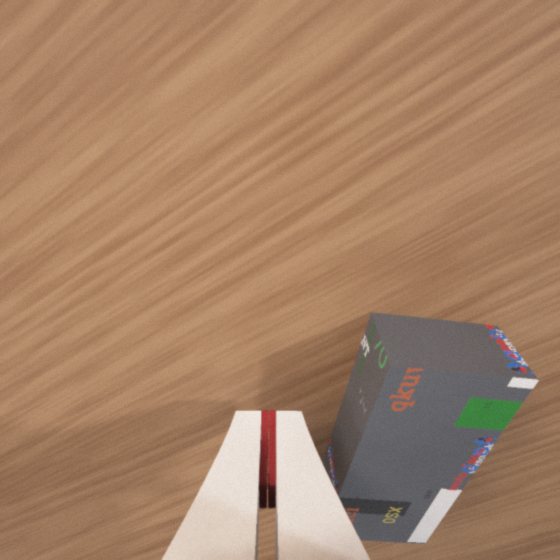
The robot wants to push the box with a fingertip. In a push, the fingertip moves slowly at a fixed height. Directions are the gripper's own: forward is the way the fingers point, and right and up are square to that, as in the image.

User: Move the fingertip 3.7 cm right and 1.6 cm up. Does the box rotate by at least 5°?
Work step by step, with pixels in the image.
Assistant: The push goes from (268, 422) to (403, 385).
In the image, it goes mostly right.
The center of mass is at (401, 441). Projected to the push's height, it's at (403, 449).
The push's line passes above the center of mass.
Pushing right, above the center of mass, turns it clockwise.
Answer: Yes.

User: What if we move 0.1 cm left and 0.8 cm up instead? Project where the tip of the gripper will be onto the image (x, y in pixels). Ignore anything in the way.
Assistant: (264, 403)

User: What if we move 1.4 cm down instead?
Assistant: (268, 451)

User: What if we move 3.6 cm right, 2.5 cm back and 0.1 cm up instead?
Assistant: (418, 510)

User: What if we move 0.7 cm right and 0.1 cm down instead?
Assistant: (294, 423)
